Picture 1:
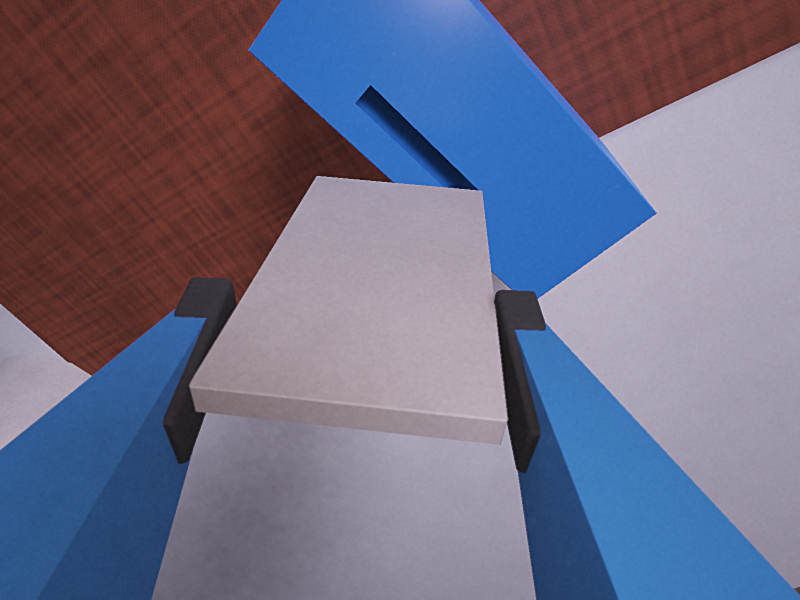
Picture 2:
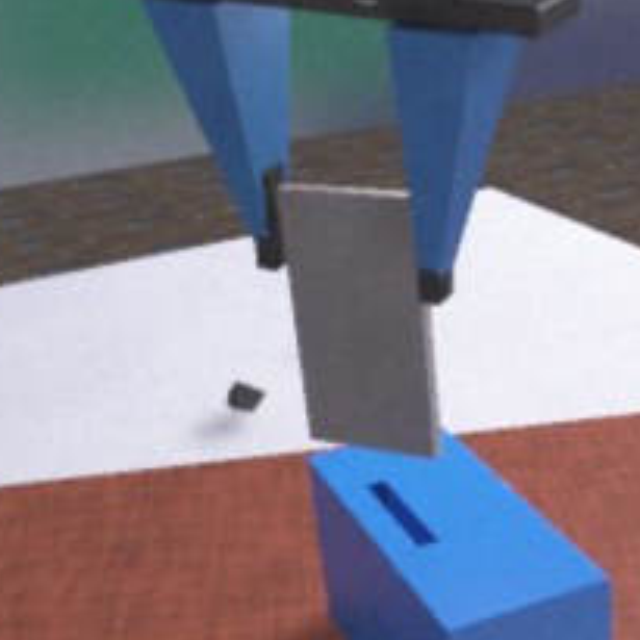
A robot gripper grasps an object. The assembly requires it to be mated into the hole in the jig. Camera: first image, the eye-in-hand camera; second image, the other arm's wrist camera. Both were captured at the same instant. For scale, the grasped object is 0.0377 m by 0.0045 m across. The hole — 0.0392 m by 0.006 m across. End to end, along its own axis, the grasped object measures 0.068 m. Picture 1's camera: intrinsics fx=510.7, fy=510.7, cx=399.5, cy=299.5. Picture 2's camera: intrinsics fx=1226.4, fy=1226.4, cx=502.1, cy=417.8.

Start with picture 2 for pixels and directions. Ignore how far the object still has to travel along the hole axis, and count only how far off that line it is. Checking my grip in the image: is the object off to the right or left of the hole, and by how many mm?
Left, 4.8 mm
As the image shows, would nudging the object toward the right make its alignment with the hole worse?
No
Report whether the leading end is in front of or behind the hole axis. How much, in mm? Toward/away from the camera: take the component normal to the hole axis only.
in front, 1.1 mm
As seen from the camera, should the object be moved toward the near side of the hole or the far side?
far
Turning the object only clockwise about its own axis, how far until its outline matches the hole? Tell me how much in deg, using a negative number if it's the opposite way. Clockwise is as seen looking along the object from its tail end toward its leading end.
39
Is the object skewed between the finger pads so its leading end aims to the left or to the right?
right
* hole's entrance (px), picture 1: (420, 149)
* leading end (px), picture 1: (398, 192)
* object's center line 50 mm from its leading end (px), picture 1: (367, 323)
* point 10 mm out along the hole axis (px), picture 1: (417, 162)
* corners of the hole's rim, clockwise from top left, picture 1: (370, 84), (480, 191), (464, 206), (355, 103)
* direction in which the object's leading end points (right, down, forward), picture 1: [0.09, -0.56, 0.82]
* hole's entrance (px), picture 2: (400, 512)
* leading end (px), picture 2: (375, 446)
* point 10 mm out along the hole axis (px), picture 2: (397, 479)
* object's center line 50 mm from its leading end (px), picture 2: (355, 264)
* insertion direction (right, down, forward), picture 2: [0.06, 0.90, 0.43]
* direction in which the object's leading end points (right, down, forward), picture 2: [0.06, 0.90, 0.43]
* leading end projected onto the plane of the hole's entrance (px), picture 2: (383, 516)
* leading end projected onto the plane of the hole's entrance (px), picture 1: (405, 161)
